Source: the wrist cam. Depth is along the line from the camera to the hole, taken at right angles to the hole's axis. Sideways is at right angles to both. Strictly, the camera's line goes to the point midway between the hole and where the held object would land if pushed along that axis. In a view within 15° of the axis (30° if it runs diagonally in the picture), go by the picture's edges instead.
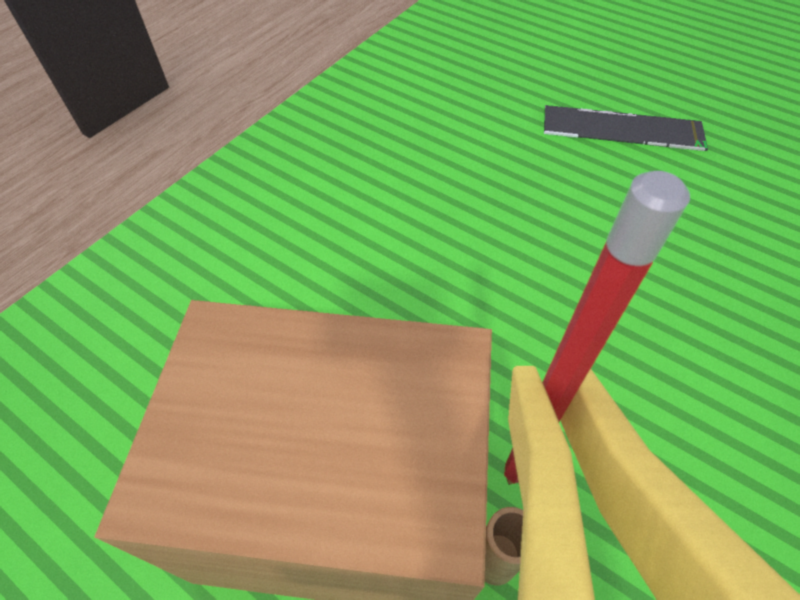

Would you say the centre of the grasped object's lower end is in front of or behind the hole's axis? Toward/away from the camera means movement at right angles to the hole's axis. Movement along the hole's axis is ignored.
behind
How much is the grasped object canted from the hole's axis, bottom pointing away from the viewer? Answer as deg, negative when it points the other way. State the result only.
0
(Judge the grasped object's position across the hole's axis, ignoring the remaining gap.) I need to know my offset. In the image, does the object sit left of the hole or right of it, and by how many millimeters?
Left of it, 8.9 mm
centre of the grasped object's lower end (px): (508, 483)
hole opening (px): (513, 534)
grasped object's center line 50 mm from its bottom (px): (540, 422)
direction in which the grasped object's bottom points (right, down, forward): [0.00, 0.57, 0.82]
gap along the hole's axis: 1.2 mm
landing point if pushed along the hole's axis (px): (508, 484)
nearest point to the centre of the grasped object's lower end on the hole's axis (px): (514, 533)
